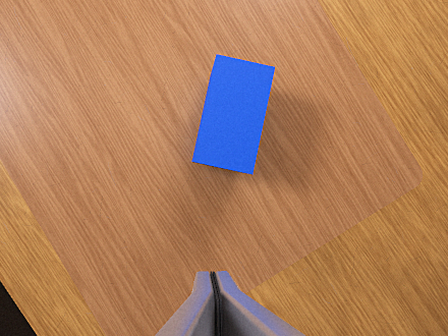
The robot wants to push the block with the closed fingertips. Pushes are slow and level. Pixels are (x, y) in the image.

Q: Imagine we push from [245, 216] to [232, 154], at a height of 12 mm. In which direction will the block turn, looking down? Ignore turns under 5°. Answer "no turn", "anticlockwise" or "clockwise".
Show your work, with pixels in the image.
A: In the image, it goes mostly up.
The center of mass is at [229, 119]. Projected to the push's height, it's at [226, 122].
The push's line passes through the center of mass.
Pushing up, through the center of mass, slides it with almost no turn.
Answer: no turn
